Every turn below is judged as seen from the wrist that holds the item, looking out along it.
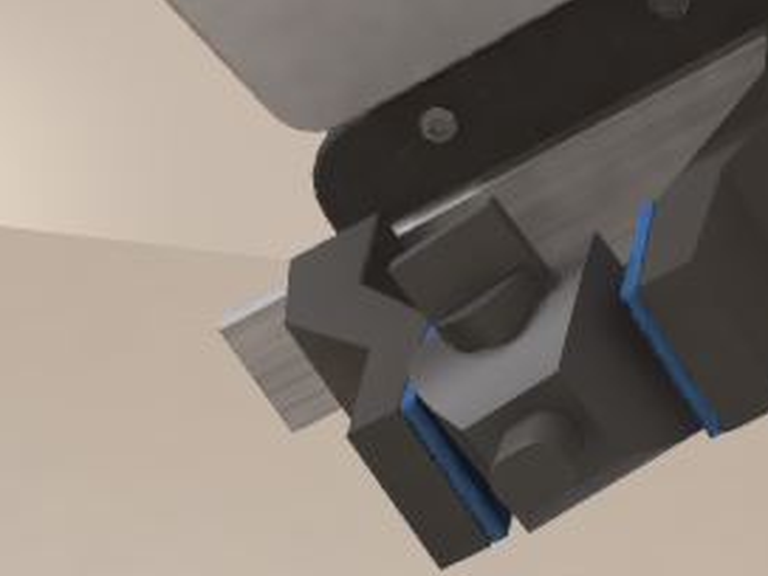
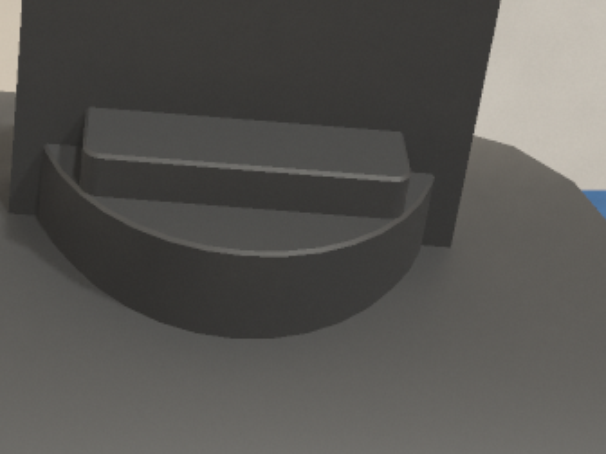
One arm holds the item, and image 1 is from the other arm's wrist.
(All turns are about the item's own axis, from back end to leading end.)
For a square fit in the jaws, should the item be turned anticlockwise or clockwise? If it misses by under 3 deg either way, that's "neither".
anticlockwise
